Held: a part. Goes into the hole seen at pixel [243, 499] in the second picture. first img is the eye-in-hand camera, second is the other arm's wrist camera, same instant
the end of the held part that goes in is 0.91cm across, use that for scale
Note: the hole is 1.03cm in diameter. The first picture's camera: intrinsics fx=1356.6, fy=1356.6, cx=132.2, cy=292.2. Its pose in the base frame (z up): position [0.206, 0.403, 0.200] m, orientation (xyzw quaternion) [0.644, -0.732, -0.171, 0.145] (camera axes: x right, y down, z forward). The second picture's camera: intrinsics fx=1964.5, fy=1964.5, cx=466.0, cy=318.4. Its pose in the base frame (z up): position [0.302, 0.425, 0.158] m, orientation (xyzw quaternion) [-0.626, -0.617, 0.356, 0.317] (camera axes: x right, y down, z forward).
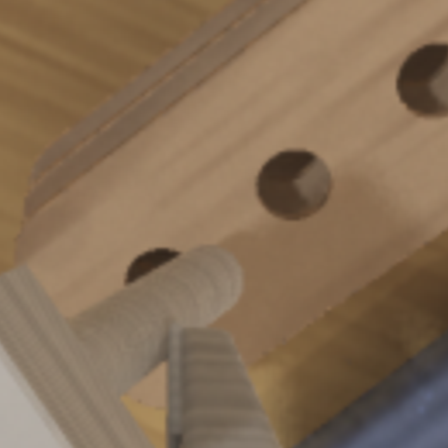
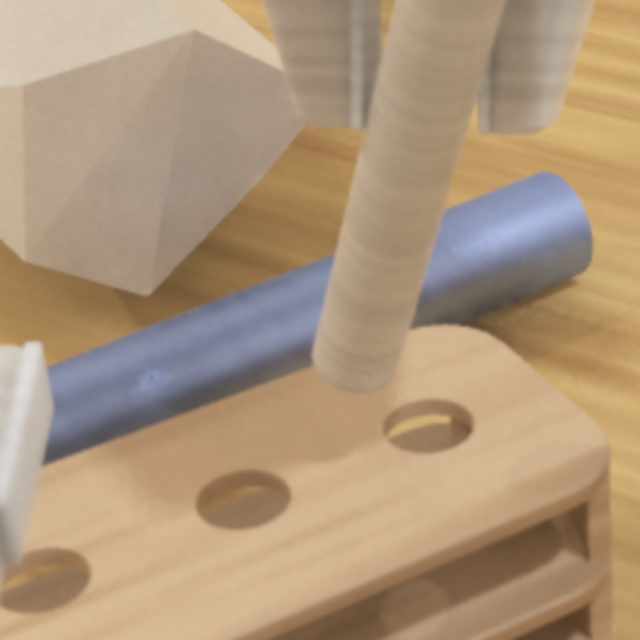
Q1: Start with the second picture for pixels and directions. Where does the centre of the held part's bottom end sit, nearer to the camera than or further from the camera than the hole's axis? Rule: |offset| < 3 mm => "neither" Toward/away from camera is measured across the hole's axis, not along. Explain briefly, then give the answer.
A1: The second picture: tip at (355, 359), hole at (243, 499)
The first picture: tip at (208, 279), hole at (294, 185)
Let g be the gap along the axis, d the offset away from the second picture's camera, and s the offset to the right in the second picture
s ≈ 13.6 mm
In the second picture it looks 12.7 mm out along the axis: 0.79 g + 0.61 d - 0.02 s = 12.7
In the first picture it looks 8.8 mm out along the axis: 0.38 g + 0.93 d = 8.8
Solving: g = 13.3 mm, d = 4.0 mm
Answer: further

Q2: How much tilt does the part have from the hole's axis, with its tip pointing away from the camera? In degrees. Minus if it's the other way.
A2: +19

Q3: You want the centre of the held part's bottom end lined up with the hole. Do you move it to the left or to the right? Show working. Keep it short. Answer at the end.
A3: Tip at (355, 359), hole at (243, 499)
Gap along the axis ≈ 13.4 mm
Pushed straight in, it lands at (365, 460)
Its miss has a component of 126.2 px to the right
Scale that way ≈ 9.28 px/mm
Offset = 126.2 / 9.28 = 13.6 mm
Answer: left

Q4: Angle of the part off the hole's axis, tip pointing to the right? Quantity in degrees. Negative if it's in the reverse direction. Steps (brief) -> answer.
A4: Tip at (355, 359)
30 mm back along its center line: (406, 164)
If it were straight, that would be at (328, 105)
The difference has a component of 66.0 px to the right
At about 10.43 px/mm, that's 66.0 / 10.43 = 6.3 mm
Its back end leans asin(6.3 / 30) = 12° that way, so its tip points to the left
Answer: -12
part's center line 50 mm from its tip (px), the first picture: (77, 370)
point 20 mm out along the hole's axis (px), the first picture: (310, 245)
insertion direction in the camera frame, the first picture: [0.01, -0.44, 0.90]
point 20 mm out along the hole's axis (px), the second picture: (220, 344)
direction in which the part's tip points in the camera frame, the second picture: [-0.20, 0.63, 0.75]
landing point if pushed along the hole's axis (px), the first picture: (204, 238)

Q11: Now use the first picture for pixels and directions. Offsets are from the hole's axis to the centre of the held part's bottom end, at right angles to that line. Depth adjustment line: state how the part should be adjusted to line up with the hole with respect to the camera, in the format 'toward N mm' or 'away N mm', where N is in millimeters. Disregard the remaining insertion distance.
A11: toward 5.3 mm

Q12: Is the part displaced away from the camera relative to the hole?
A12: Yes
